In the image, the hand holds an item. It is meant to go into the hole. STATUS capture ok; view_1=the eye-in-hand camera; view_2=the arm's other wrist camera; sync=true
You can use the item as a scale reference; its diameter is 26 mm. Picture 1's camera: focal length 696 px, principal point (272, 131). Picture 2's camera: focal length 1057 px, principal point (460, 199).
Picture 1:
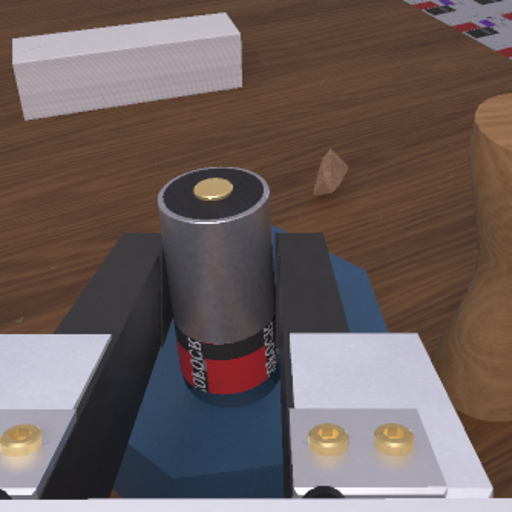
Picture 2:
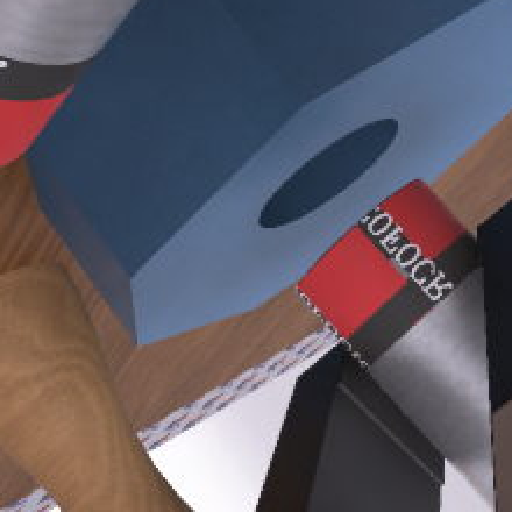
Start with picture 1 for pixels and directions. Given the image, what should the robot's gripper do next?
Tilt the item's tail end 2° right and 7° to the near side, pivoting on its leading end. Move the item 8 mm to the far side. Then push it straight in.
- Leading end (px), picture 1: (229, 357)
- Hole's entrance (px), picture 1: (232, 365)
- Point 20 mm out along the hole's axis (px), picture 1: (230, 314)
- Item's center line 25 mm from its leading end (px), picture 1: (221, 279)
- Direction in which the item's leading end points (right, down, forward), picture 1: [0.05, 0.91, 0.42]
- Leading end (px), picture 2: (357, 233)
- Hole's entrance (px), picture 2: (330, 174)
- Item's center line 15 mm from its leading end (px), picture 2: (422, 305)
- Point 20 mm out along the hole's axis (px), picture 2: (403, 270)
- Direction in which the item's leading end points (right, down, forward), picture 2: [-0.67, -0.74, 0.06]
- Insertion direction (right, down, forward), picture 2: [-0.61, -0.77, 0.17]
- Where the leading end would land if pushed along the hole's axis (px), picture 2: (311, 173)
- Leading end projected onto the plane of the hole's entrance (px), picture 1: (230, 387)
